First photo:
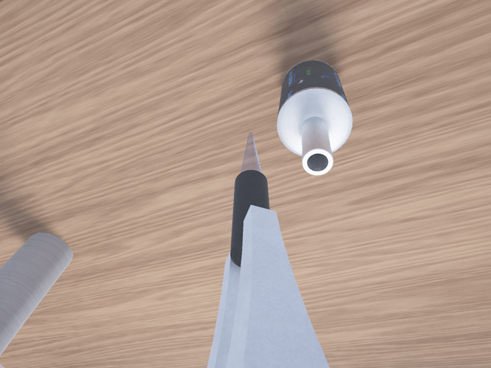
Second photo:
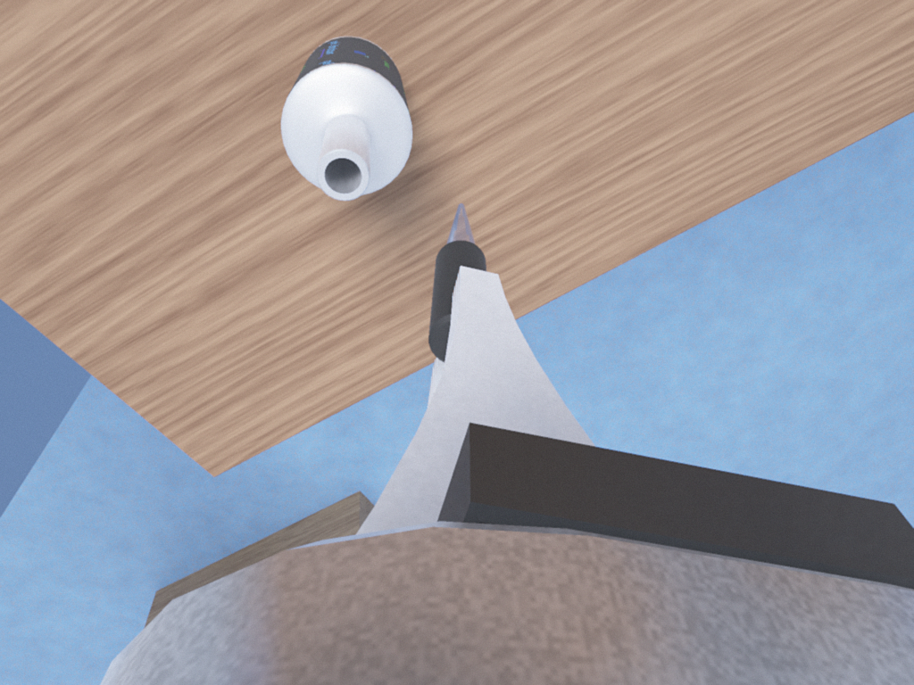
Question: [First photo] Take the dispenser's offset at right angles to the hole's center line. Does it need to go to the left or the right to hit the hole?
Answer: right
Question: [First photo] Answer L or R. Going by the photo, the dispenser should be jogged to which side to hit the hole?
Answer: R
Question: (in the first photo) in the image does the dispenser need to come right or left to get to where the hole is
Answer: right
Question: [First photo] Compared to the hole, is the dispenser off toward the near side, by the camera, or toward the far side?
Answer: Toward the near side, 14.3 mm.
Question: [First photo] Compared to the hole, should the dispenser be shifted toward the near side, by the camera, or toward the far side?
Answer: Toward the far side, 14.3 mm.
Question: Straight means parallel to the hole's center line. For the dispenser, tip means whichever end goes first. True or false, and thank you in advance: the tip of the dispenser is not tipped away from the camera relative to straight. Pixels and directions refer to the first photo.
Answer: True
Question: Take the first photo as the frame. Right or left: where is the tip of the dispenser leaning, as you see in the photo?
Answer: left
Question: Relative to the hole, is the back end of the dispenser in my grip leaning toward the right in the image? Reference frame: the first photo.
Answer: Yes
